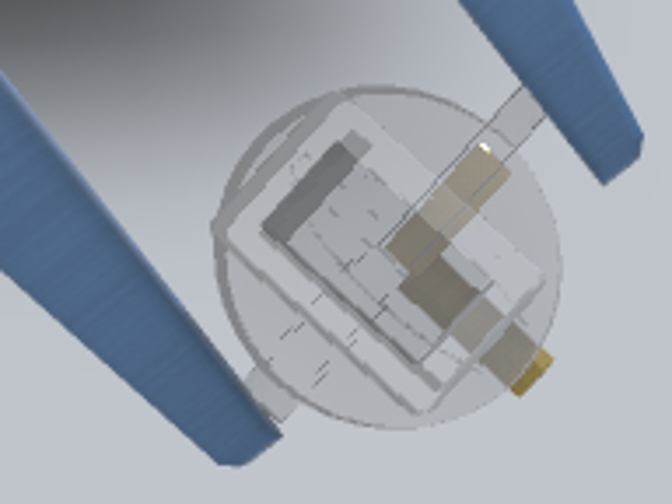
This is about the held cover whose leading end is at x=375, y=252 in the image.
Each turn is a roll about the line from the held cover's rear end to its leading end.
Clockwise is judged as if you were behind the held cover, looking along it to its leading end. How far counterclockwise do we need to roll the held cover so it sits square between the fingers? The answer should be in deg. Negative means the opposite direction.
10
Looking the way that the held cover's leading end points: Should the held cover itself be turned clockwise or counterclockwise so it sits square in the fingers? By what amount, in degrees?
counterclockwise, 10°
